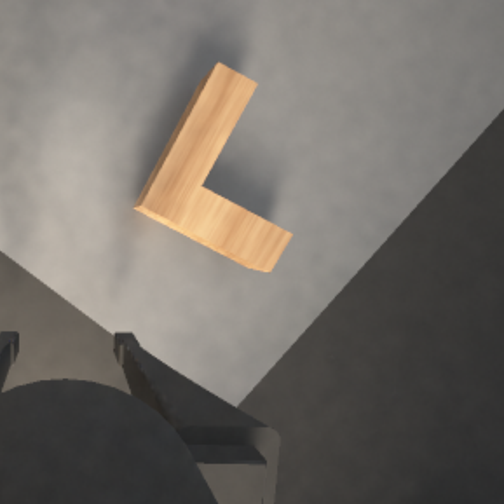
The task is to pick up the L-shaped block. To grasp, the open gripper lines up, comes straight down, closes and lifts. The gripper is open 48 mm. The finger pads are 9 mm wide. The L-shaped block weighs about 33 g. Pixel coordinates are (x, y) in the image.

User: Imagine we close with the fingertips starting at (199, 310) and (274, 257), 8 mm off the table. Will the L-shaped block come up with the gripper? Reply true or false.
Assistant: false
